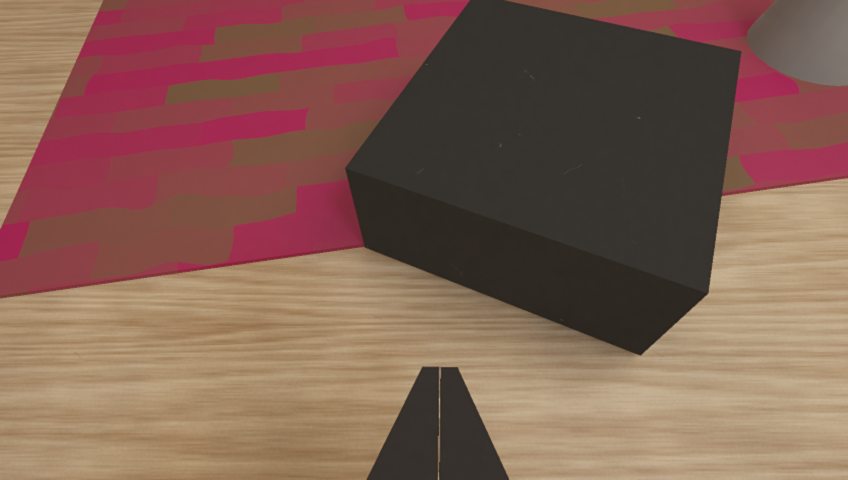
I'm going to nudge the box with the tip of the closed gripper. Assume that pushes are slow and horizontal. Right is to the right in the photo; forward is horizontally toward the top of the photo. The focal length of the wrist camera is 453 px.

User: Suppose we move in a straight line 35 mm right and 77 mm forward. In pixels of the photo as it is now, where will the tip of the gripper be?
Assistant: (532, 170)

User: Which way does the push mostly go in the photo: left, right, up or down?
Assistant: up

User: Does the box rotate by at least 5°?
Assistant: No
